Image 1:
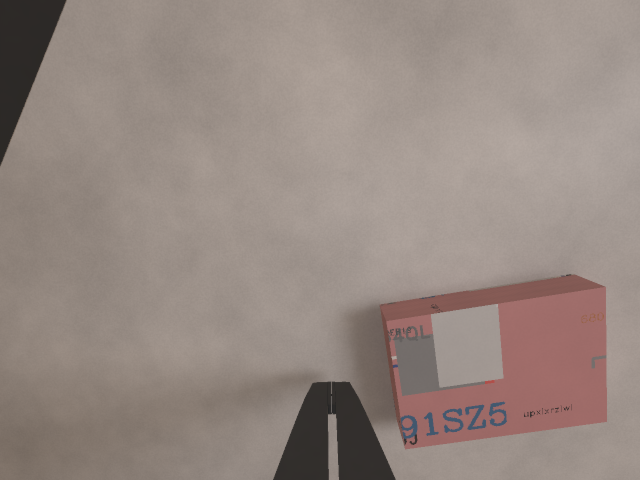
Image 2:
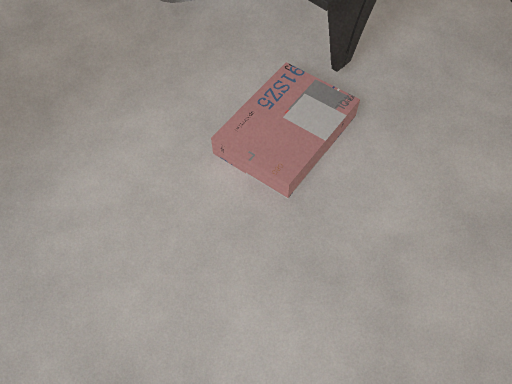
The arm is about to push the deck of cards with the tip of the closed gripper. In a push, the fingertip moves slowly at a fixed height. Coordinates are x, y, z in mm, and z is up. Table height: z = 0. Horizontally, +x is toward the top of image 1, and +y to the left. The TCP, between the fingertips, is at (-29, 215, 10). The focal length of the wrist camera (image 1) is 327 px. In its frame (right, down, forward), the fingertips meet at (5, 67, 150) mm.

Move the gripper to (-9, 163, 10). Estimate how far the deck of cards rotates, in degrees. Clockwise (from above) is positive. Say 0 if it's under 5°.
13

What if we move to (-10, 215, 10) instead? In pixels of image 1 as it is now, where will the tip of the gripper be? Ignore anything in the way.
(332, 348)

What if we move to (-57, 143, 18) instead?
(491, 456)

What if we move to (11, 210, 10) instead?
(343, 304)

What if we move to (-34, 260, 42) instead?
(211, 451)

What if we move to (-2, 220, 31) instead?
(318, 357)
